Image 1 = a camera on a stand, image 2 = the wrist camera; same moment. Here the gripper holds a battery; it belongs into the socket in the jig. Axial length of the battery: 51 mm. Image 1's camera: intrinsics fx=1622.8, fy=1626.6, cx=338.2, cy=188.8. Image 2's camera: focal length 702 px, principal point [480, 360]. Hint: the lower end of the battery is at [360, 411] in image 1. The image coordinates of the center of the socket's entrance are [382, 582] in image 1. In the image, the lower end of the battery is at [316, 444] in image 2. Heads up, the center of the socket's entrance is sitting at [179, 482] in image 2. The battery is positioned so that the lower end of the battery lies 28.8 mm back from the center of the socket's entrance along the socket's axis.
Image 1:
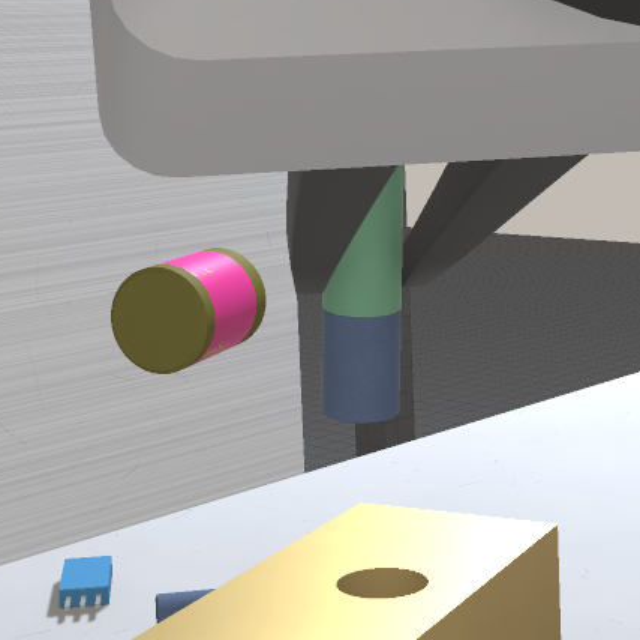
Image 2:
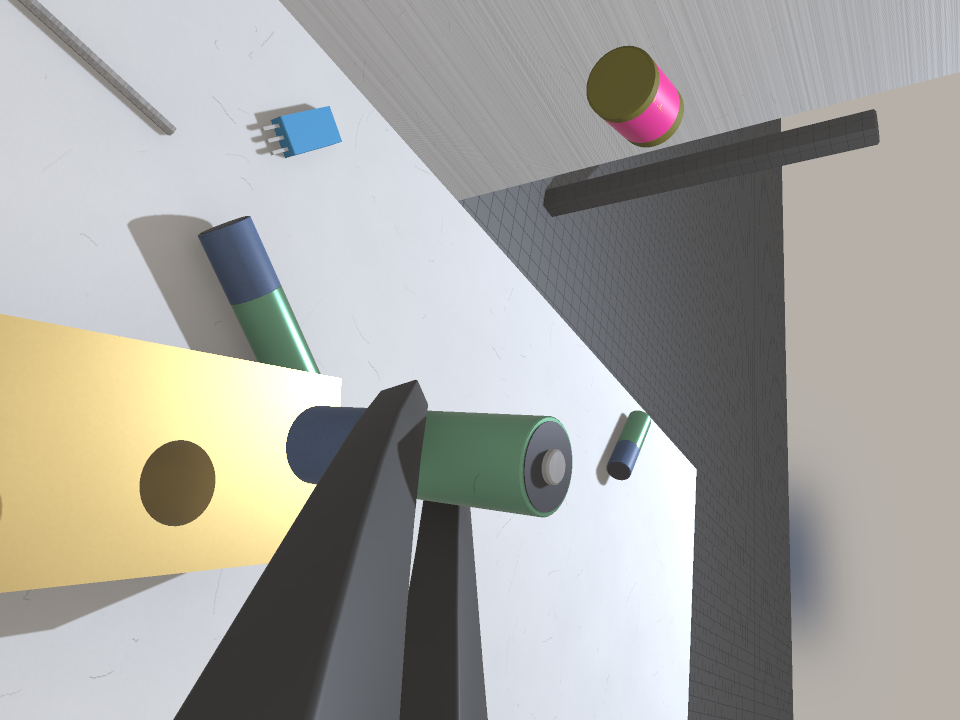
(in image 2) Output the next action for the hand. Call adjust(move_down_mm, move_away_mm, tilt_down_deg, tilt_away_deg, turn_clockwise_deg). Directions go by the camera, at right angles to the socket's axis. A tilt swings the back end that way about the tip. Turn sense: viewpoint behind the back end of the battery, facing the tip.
adjust(6.7, -8.1, -5, 4, 0)

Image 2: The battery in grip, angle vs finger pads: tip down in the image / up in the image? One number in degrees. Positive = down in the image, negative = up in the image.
-2
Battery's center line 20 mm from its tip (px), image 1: [361, 305]
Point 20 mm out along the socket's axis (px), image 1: [378, 472]
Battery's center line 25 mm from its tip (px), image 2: [417, 454]
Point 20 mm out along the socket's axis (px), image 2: [247, 482]
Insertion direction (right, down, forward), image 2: [-0.84, 0.09, 0.53]
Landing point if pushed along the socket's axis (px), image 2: [215, 448]
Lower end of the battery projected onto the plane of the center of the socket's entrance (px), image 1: [366, 565]

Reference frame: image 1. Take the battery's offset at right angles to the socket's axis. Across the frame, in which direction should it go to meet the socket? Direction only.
right

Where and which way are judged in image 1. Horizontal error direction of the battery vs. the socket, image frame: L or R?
L
